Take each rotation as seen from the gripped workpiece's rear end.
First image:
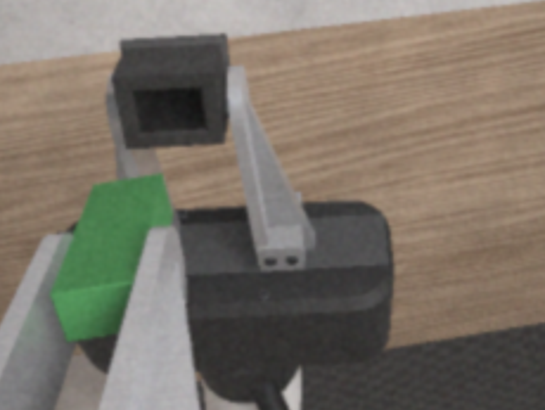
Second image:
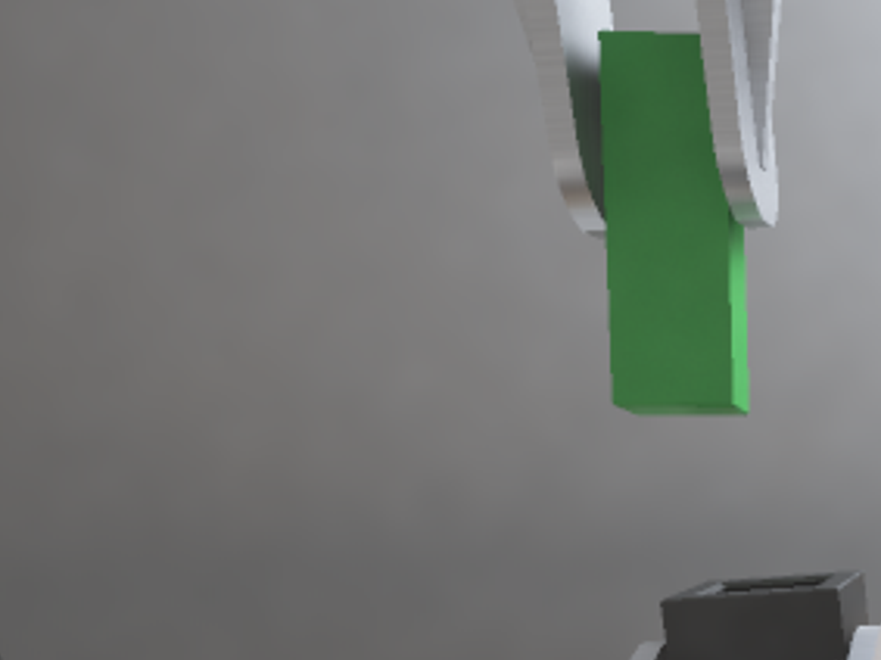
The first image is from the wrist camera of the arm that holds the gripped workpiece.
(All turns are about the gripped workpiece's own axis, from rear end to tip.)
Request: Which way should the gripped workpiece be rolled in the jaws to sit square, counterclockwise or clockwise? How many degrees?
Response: Clockwise, 4°
